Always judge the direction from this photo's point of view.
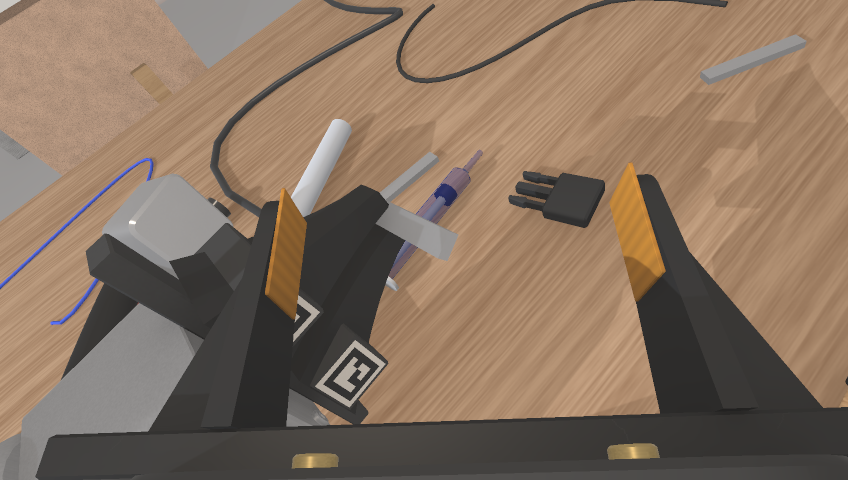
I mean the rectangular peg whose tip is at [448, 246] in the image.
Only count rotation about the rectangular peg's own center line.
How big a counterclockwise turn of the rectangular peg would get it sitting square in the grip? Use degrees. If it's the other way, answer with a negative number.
-25
